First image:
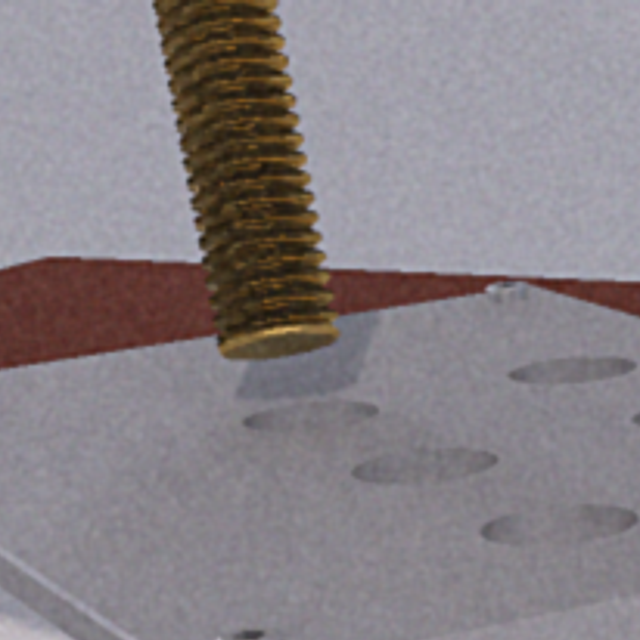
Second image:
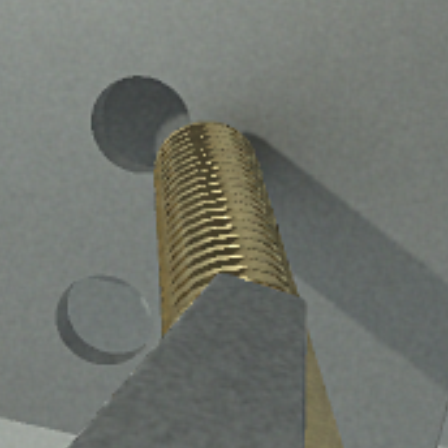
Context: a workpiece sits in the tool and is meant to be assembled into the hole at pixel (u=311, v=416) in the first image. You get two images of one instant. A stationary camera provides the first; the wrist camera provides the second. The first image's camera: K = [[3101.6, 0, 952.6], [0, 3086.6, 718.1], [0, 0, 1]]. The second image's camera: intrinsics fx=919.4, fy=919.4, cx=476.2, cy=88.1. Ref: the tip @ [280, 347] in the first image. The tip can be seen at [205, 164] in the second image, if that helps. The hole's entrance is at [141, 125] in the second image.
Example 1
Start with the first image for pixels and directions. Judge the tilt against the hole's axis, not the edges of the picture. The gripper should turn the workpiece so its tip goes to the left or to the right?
So the tip goes to the left.

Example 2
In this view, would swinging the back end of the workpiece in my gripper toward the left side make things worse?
Yes

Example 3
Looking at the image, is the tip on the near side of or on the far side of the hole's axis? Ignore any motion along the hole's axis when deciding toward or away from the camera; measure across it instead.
Far side

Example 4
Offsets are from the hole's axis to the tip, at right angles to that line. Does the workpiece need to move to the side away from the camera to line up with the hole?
No

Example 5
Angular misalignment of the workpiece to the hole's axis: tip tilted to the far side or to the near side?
Near side

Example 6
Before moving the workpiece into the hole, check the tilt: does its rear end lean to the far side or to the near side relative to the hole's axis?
Far side

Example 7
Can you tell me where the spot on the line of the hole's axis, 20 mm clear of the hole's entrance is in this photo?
[284, 201]

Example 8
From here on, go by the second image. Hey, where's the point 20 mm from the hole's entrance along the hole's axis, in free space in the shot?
[71, 168]

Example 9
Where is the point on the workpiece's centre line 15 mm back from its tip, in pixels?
[215, 220]

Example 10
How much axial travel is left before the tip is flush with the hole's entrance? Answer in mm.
4.9 mm

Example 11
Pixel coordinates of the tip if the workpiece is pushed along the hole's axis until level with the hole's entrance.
[216, 154]

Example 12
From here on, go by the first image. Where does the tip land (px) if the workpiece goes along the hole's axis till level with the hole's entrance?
[286, 397]
